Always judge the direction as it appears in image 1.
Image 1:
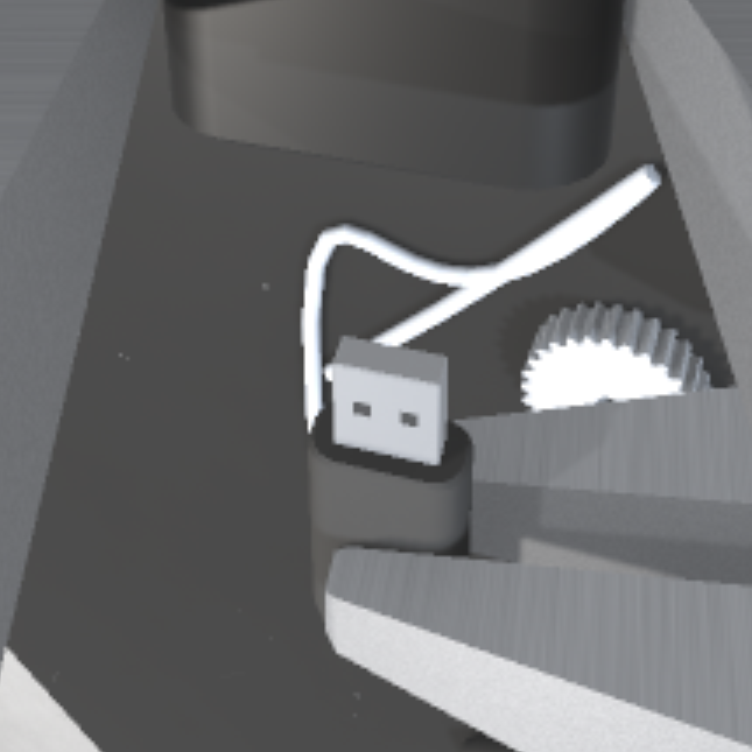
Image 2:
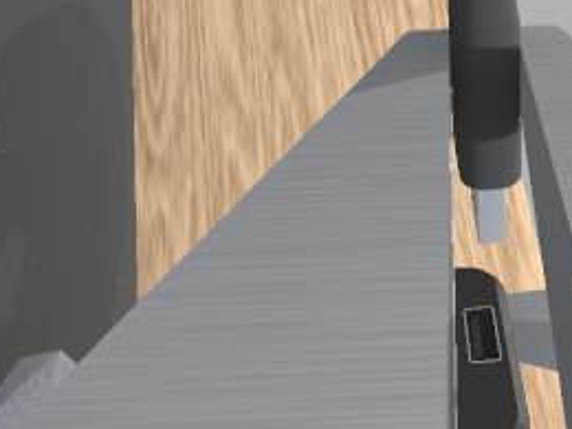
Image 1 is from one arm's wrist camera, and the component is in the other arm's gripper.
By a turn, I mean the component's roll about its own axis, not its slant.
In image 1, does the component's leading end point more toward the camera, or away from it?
Toward
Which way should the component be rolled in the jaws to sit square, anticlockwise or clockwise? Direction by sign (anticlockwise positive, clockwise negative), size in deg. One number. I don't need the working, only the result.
4
